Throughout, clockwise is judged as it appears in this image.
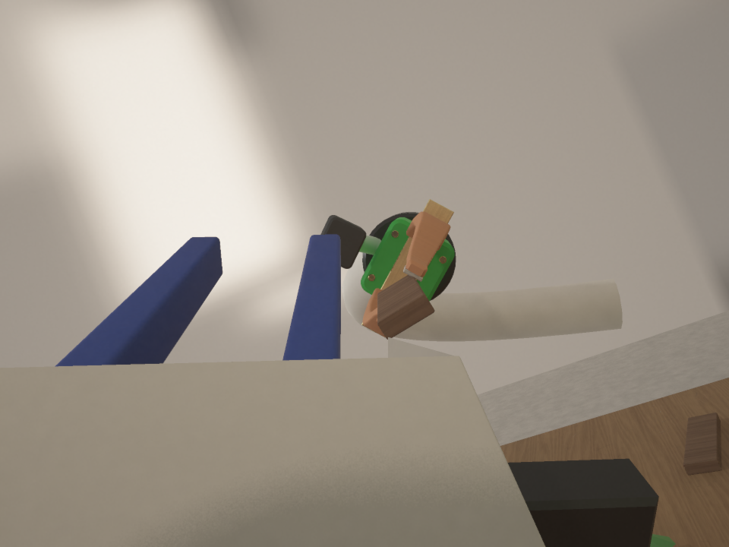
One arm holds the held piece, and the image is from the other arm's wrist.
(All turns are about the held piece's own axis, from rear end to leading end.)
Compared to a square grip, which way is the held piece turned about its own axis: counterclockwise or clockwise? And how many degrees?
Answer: 30° clockwise

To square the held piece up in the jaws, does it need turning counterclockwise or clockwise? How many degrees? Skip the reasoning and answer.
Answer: 30° counterclockwise
